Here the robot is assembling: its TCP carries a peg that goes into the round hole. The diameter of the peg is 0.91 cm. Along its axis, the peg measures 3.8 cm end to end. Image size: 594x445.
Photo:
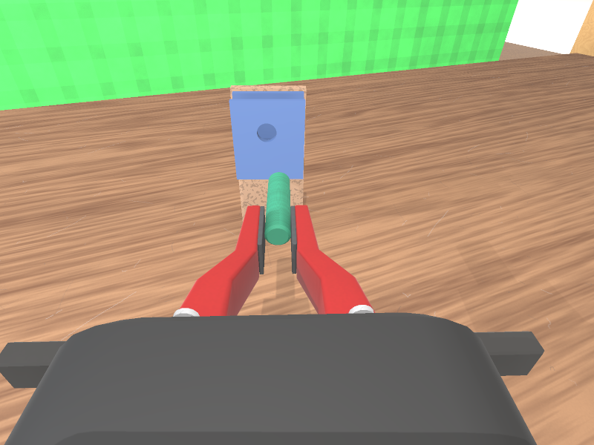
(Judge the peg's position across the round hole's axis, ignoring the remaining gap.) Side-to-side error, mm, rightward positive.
6.5 mm
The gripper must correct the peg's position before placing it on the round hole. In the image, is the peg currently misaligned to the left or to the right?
To the right
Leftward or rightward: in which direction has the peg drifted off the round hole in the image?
Rightward
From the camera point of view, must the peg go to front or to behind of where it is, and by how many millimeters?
To front, 5.4 mm
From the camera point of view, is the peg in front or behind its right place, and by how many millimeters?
Behind, 5.4 mm
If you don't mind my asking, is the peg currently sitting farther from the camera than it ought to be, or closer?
farther
